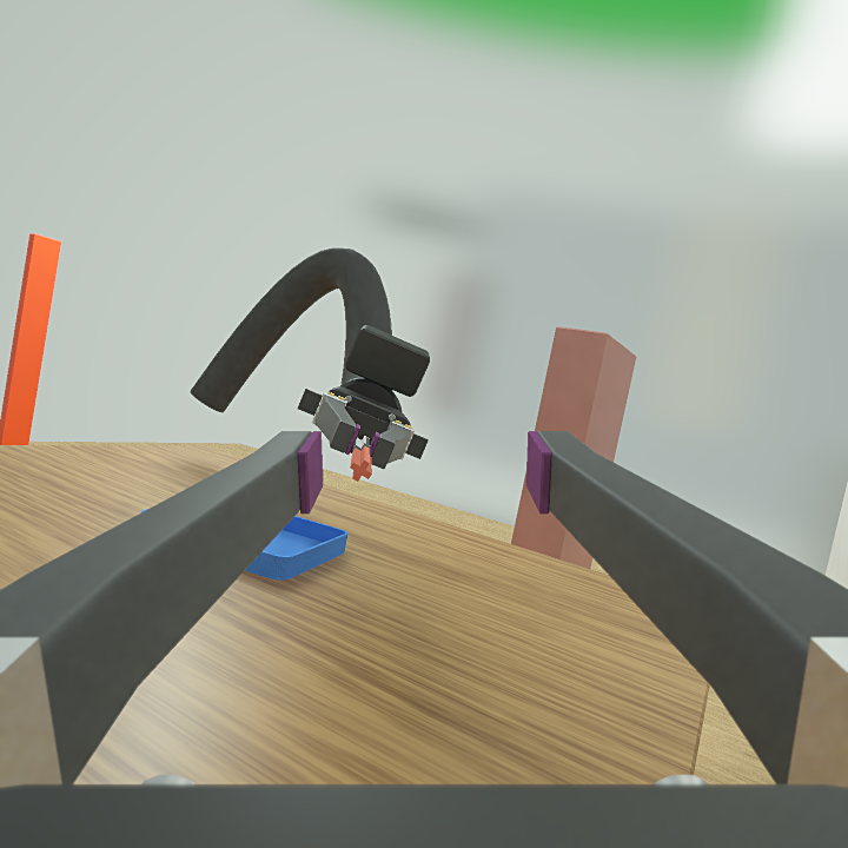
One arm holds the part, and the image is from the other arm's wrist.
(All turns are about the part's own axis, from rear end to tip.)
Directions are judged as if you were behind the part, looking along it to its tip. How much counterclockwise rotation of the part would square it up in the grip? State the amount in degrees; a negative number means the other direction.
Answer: -10
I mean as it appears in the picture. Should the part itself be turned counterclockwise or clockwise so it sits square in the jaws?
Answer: counterclockwise
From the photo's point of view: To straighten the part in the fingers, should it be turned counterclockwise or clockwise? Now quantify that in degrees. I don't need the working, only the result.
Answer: 10 degrees counterclockwise
